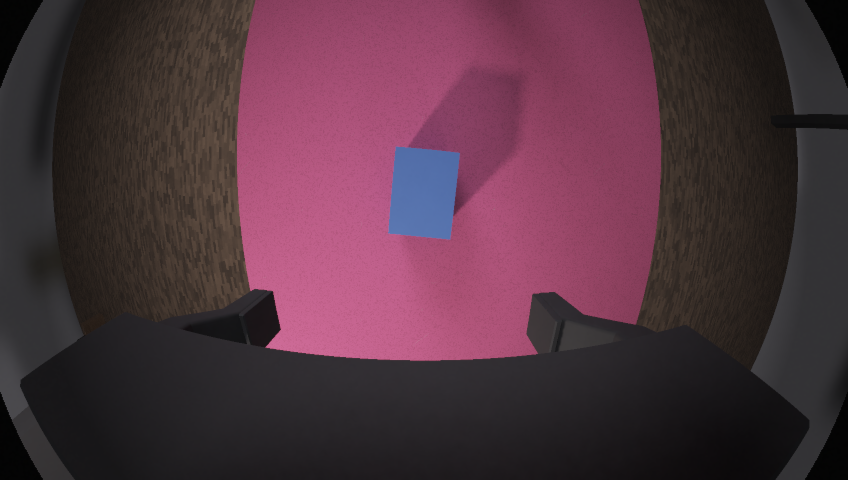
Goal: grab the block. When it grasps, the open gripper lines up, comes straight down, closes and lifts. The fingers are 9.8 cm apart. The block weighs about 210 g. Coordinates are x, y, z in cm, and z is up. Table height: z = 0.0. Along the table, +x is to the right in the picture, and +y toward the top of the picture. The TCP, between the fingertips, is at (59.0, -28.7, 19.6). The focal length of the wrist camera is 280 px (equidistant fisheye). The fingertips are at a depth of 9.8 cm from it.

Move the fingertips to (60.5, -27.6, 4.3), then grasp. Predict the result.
It's held firmly, and lifts cleanly.
